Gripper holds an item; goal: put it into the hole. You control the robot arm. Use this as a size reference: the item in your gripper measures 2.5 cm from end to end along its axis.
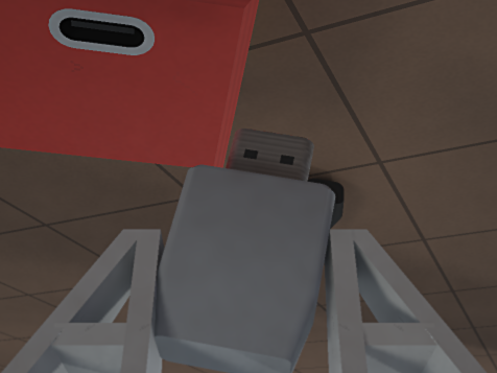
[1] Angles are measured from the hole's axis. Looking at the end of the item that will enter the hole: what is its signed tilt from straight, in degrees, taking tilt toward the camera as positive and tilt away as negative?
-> 3°

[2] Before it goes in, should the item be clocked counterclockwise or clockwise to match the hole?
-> clockwise

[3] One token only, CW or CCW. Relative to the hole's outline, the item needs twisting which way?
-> CW

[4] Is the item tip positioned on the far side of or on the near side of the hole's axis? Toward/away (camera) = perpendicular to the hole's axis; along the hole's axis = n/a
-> Far side

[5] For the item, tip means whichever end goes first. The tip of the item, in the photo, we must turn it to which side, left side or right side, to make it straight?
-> left

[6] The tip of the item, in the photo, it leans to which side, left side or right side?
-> right

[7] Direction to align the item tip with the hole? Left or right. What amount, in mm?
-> Left, 18.6 mm

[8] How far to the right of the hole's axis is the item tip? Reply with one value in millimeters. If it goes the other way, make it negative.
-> +18.6
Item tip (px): (274, 139)
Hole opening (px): (102, 32)
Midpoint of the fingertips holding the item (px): (245, 245)
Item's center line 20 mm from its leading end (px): (234, 312)
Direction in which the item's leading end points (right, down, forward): [0.20, -0.86, 0.46]
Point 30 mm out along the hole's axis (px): (65, 279)
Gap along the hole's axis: 11.6 mm
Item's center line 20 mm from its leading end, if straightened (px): (278, 314)
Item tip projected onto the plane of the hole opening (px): (272, 57)
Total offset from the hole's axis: 18.6 mm
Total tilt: 11°
